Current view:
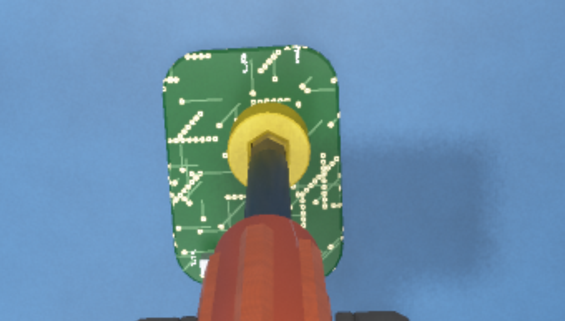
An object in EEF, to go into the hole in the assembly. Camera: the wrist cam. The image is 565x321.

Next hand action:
It's lined up and straight, so guide it straight in.
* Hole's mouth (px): (268, 153)
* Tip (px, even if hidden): (268, 156)
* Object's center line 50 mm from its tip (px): (267, 234)
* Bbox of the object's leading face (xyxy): [253, 140, 283, 171]
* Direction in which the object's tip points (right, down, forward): [0.07, -0.27, 0.96]
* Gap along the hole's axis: 1 mm
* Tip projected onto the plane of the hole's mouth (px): (268, 154)
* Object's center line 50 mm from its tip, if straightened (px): (265, 236)
